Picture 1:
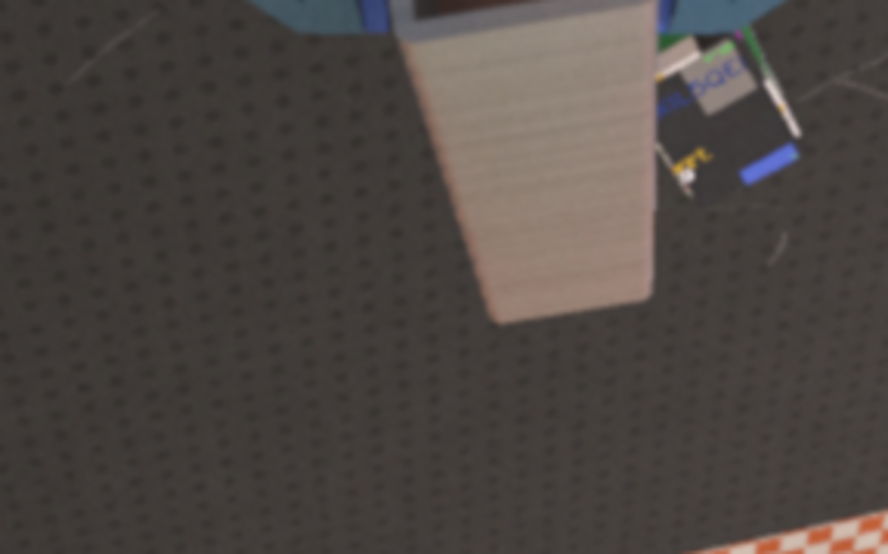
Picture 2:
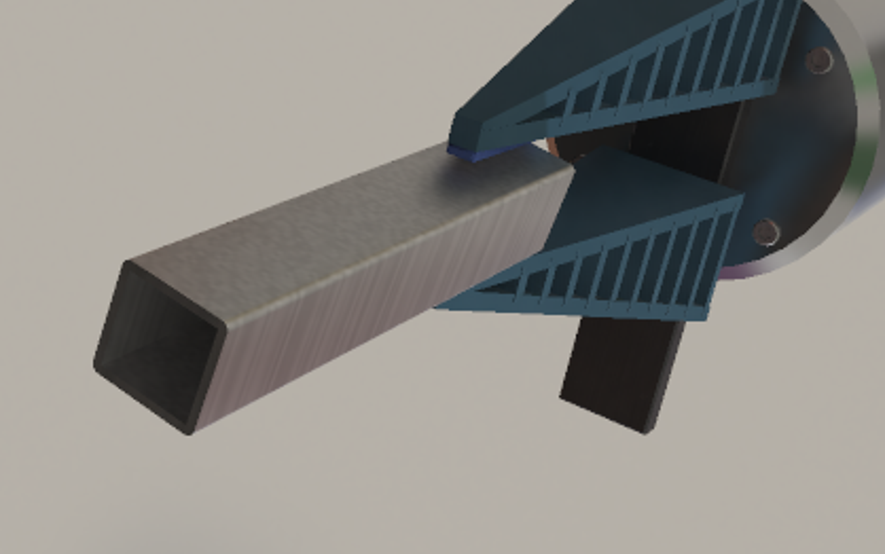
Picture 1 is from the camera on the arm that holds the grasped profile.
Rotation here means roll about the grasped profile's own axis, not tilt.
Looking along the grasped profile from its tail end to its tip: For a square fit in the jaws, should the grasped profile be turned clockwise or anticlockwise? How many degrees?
9° clockwise

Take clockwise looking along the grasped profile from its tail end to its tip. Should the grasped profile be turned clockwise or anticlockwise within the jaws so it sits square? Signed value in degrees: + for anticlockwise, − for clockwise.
-9

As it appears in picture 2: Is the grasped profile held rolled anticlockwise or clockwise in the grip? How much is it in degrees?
9° clockwise

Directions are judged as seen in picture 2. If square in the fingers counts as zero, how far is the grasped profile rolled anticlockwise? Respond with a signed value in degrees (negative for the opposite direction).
-9

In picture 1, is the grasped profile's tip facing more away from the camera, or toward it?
away
